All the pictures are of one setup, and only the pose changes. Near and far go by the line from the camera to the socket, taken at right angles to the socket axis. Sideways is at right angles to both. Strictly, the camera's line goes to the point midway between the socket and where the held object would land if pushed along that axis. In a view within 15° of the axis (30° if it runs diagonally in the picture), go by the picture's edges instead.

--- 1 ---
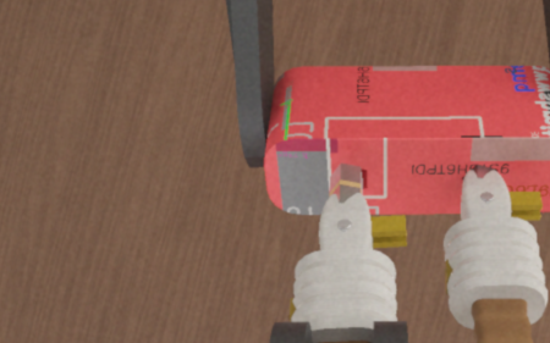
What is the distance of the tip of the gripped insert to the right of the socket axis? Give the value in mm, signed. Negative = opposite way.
-0.7

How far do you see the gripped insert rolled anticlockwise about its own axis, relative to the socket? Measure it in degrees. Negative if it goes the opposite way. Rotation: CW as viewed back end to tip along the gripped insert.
4

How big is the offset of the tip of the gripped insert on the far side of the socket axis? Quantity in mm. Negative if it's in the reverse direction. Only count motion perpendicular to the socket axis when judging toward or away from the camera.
-4.6

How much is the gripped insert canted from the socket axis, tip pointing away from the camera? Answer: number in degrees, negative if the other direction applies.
-1

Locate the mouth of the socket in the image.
[351, 179]

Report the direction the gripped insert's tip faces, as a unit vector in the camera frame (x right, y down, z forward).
[-0.02, -0.74, 0.67]

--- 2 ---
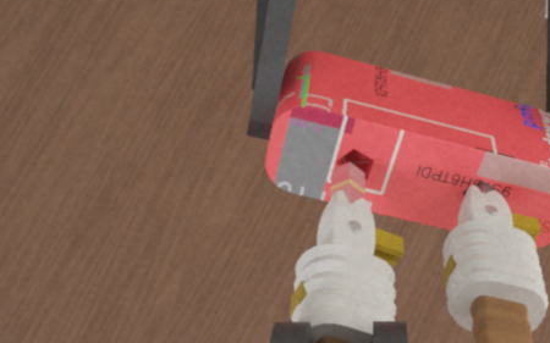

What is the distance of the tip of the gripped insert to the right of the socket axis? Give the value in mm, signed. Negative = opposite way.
-1.2

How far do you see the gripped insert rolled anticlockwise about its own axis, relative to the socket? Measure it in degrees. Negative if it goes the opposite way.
-12

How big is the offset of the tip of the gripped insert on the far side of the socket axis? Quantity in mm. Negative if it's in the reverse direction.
-0.2

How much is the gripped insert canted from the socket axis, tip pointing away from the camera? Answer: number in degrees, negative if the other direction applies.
-9

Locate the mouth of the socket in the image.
[355, 166]

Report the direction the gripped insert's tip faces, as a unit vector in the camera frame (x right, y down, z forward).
[-0.02, -0.74, 0.67]

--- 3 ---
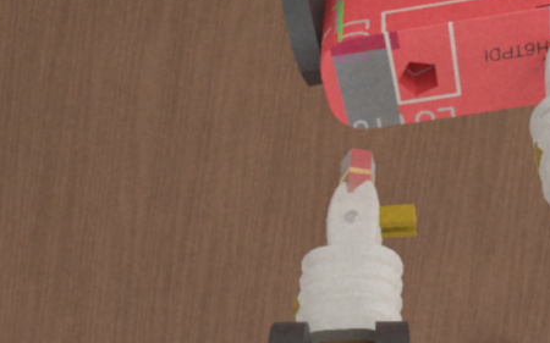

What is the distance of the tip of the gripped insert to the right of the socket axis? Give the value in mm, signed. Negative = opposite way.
-9.8

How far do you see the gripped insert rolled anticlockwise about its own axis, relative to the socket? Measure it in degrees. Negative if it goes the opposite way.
-2

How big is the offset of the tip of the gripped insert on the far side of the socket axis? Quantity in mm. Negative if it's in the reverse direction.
12.6

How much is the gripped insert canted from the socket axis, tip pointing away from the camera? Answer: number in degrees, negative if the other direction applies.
-5

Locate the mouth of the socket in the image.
[419, 78]

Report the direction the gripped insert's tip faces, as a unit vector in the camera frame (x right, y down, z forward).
[0.03, -0.79, 0.61]

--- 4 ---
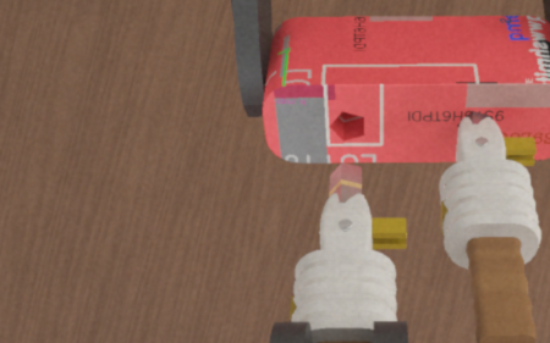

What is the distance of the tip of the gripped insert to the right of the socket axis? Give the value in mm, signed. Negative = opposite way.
0.0

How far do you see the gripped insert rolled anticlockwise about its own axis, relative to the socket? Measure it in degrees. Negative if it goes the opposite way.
0

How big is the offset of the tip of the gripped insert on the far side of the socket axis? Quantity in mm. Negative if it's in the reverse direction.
0.0

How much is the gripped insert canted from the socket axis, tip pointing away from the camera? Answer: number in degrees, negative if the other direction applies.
0

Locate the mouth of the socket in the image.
[348, 126]

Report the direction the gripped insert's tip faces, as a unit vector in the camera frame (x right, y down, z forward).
[-0.02, -0.74, 0.67]

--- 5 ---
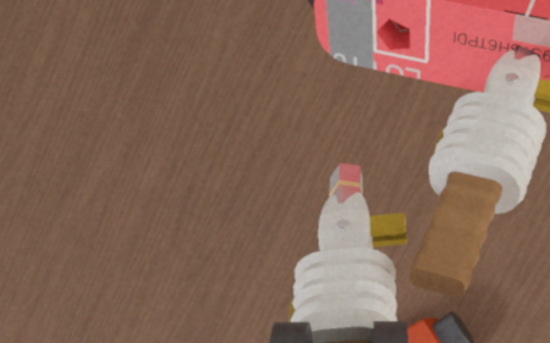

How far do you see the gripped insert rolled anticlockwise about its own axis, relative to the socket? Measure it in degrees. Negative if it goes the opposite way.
7

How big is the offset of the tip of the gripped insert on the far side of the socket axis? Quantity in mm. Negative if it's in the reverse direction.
9.6

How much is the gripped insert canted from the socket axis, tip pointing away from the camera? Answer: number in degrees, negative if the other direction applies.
13

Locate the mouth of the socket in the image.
[394, 35]

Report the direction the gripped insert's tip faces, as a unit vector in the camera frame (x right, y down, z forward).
[-0.02, -0.74, 0.67]

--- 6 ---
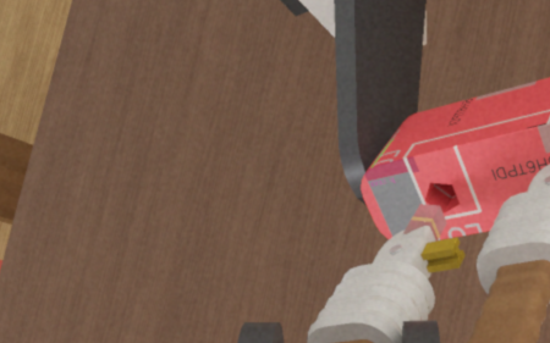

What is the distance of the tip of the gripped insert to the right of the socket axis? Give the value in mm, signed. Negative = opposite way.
0.1

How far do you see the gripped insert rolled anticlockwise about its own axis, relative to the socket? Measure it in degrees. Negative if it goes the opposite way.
0

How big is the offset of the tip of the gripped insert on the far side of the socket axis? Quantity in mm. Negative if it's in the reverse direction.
-0.1

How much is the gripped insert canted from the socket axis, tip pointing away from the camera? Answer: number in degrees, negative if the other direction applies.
0

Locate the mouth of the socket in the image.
[441, 197]

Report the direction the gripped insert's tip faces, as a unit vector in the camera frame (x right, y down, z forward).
[0.33, -0.57, 0.75]
